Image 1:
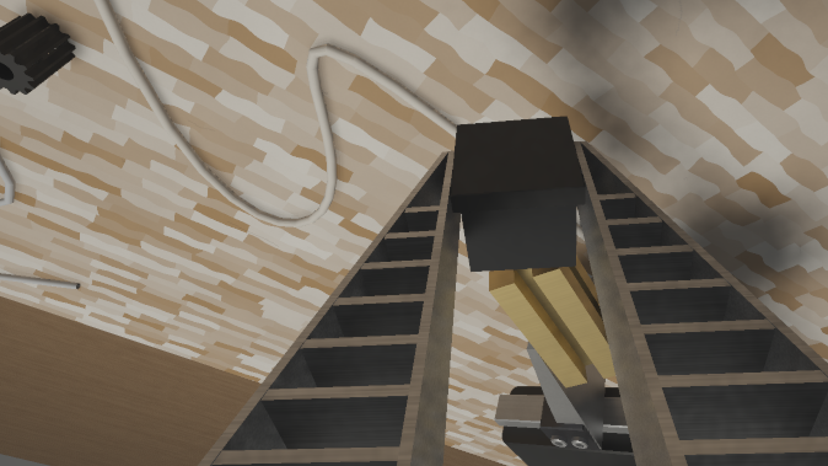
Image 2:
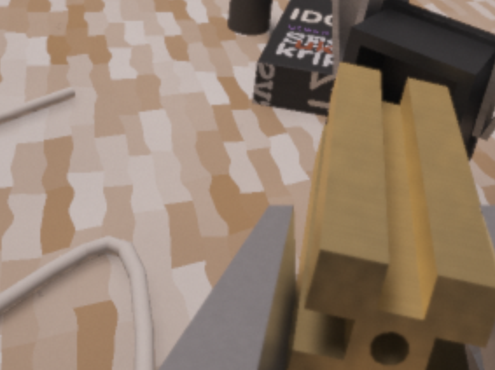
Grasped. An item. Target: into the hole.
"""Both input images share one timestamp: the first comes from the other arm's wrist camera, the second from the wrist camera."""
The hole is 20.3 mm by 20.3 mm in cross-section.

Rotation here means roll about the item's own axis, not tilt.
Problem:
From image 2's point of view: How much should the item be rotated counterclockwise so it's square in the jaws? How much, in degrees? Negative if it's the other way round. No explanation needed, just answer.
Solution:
+14.1
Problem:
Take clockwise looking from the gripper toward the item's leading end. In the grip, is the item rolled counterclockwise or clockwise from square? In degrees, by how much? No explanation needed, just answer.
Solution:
14.1 degrees clockwise
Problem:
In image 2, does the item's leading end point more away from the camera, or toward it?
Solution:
Away
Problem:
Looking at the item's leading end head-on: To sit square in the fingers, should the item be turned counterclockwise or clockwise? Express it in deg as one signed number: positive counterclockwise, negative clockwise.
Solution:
-14.1
